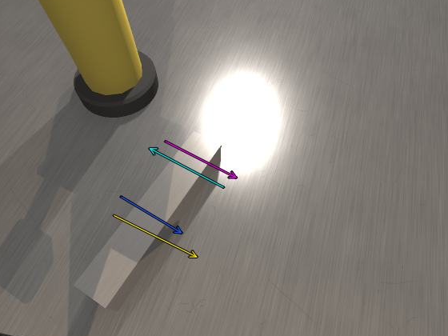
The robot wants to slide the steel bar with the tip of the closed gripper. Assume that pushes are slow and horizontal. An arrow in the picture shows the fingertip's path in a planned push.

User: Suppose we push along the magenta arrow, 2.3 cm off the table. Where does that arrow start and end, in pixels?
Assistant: From (165, 141) to (235, 177)

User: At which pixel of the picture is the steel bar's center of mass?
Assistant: (159, 213)

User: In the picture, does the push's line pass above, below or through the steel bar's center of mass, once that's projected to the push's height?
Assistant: Above it

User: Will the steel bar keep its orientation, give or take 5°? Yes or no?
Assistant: No
